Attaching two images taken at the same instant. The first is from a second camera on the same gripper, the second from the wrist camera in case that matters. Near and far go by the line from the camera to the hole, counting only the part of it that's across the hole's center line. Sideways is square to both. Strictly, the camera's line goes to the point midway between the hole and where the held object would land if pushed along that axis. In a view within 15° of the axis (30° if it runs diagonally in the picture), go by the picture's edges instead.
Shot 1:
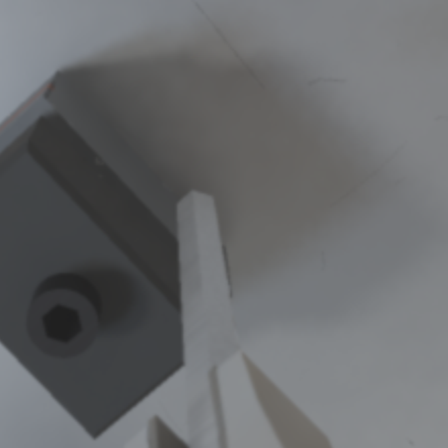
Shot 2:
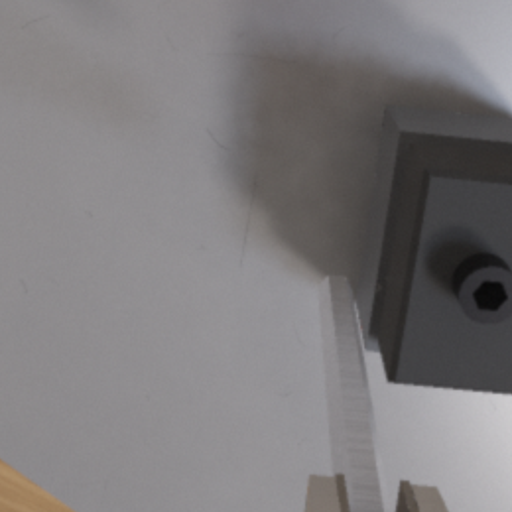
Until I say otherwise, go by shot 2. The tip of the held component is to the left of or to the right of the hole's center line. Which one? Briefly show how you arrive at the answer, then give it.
Tip at (334, 288), hole at (490, 295)
Gap along the axis ≈ 3.0 mm
Pushed straight in, it lands at (333, 282)
Its miss has a component of 142.5 px left
Scale that way ≈ 5.3 px/mm
Offset = 142.5 / 5.3 = 26.9 mm
Answer: Left
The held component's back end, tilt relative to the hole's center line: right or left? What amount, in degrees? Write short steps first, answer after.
Tip at (334, 288)
50 mm back along its center line: (353, 435)
If it were straight, that would be at (357, 438)
The difference has a component of 2.8 px left
At about 7.47 px/mm, that's 2.8 / 7.47 = 0.4 mm
Its back end leans asin(0.4 / 50) = 0° that way
Answer: 0°
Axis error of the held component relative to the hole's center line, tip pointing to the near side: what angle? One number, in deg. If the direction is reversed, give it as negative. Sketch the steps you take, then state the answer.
If it were straight, the held component would be seen about 24° from end-on
It's seen about 23° from end-on
Its back end leans 24 - 23 = 1° to the near side, so its tip points to the far side
Answer: -1
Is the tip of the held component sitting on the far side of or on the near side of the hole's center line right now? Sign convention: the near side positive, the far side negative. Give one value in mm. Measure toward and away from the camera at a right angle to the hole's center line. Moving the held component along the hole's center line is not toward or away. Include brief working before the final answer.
Shot 2: tip at (334, 288), hole at (490, 295)
Shot 1: tip at (196, 209), hole at (62, 323)
Let g be the gap along the axis, d the offset away from shot 2's camera, and s the offset to the right in shot 2
s ≈ -26.9 mm
In shot 2 it looks -14.2 mm out along the axis: 0.46 g + 0.88 d + 0.15 s = -14.2
In shot 1 it looks 15.9 mm across the axis (right is positive): -0.99 d - 0.11 s = 15.9
Solving: g = 2.9 mm, d = -13.1 mm
Answer: +13.1
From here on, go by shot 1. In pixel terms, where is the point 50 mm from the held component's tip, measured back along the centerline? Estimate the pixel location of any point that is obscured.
(211, 346)
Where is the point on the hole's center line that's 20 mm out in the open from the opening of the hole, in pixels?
(47, 380)
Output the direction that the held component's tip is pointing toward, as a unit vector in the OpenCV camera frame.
[0.05, -0.17, 0.98]
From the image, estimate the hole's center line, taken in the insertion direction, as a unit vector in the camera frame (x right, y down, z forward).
[0.07, -0.17, 0.98]
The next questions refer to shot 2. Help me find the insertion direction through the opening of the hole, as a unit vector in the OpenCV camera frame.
[0.01, -0.32, 0.95]
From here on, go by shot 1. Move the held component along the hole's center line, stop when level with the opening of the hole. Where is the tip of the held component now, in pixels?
(196, 203)
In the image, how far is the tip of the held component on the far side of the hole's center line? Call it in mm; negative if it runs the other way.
-23.0
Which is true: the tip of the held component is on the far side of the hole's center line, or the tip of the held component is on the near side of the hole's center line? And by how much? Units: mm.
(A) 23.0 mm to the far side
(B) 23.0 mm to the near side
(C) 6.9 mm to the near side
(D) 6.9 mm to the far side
B
